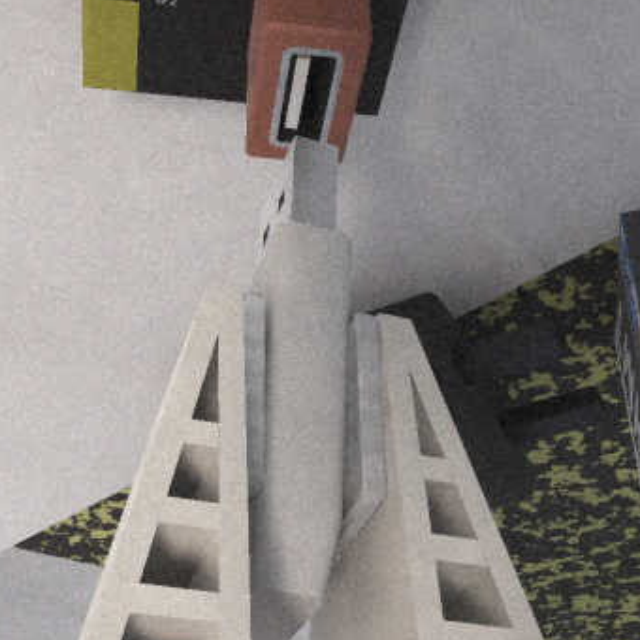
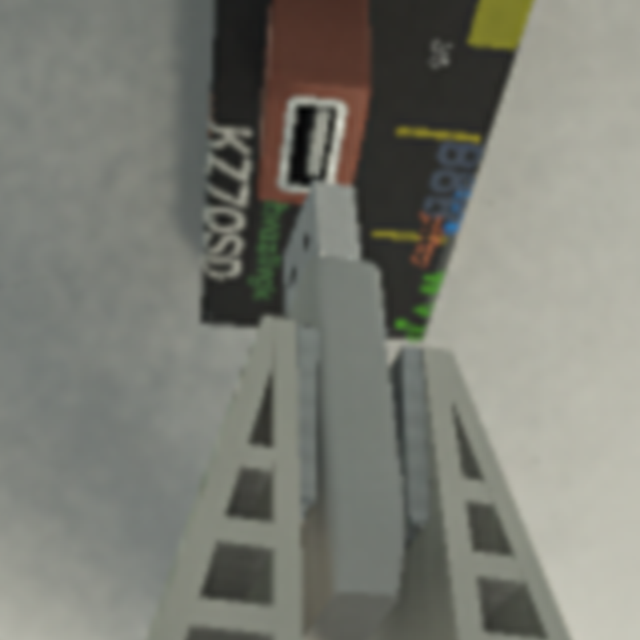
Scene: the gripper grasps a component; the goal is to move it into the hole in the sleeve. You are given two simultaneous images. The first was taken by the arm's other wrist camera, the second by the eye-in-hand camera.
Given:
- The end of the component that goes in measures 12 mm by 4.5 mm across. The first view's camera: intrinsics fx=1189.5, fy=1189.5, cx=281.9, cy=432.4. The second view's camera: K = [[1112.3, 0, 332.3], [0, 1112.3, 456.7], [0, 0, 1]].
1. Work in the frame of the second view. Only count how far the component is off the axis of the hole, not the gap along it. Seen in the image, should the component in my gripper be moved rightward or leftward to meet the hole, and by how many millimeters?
Leftward, 1 mm
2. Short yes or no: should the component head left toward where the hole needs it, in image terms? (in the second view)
Yes
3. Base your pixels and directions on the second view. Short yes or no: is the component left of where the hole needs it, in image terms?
No
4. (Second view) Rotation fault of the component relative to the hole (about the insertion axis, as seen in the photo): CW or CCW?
CW
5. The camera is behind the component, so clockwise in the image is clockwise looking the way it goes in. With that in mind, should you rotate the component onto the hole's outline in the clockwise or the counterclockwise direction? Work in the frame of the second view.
Rotate it in the counterclockwise direction.
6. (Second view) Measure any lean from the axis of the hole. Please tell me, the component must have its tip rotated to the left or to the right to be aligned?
To the right.
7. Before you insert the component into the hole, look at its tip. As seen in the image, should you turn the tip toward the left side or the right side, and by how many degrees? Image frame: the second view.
The right side, 3.3 degrees
